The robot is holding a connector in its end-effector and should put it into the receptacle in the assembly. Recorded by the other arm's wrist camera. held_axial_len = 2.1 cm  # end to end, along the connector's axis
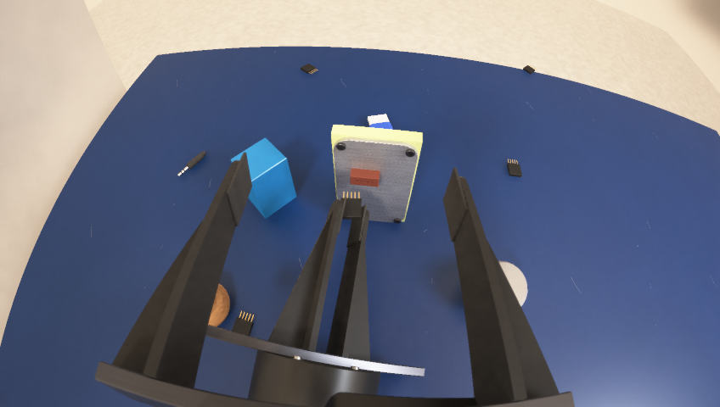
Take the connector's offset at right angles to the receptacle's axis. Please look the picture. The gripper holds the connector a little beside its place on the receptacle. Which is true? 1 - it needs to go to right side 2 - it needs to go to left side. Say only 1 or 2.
1
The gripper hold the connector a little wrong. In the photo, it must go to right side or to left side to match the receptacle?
Right side
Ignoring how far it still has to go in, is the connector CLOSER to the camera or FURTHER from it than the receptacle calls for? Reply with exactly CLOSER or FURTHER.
FURTHER
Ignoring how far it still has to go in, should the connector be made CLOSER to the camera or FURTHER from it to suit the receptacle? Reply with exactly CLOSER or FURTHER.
CLOSER
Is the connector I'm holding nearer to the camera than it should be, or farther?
It's farther than it should be.
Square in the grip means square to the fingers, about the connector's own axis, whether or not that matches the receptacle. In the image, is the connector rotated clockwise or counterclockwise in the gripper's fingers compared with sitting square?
counterclockwise
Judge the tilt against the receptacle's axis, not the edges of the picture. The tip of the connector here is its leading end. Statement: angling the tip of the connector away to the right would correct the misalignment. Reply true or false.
true
